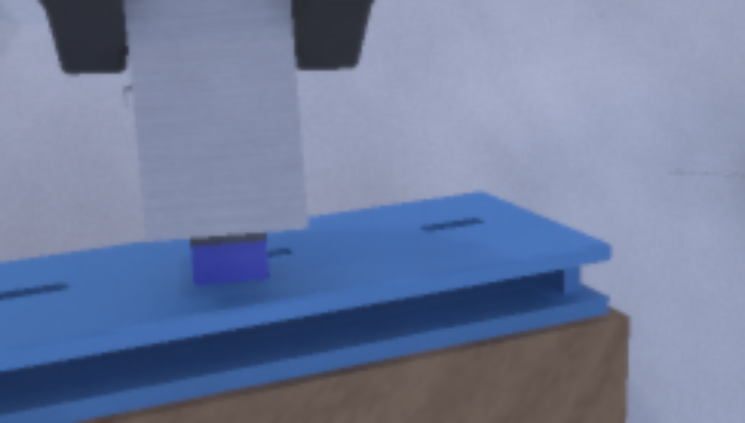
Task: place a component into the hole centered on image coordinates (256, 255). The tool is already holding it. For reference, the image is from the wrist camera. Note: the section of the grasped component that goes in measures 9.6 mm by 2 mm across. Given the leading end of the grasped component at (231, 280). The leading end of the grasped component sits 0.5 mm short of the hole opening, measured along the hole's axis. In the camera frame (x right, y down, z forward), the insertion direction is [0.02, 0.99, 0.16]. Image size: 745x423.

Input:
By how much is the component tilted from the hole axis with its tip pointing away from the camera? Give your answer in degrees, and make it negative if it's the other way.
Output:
-3
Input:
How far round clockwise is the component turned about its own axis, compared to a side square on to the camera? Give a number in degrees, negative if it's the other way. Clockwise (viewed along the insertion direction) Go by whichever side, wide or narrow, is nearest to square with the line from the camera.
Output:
0
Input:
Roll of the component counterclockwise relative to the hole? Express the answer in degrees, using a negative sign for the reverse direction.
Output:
-23
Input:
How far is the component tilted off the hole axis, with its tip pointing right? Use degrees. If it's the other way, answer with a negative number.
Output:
4
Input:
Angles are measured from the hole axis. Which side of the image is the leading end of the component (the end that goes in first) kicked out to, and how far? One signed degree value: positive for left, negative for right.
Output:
-4°
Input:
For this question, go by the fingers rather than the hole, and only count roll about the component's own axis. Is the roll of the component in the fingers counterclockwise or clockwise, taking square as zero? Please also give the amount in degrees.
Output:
0°
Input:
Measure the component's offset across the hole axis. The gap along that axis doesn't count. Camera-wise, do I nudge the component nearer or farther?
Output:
farther
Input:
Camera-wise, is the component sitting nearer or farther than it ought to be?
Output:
nearer
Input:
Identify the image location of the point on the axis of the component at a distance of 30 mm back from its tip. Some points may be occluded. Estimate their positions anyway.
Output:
(211, 45)
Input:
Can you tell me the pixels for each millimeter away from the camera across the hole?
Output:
2.4
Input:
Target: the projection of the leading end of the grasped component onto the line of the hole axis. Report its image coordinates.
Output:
(256, 252)
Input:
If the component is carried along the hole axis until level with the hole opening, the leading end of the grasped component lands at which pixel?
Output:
(231, 283)
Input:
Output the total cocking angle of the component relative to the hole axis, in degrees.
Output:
5°
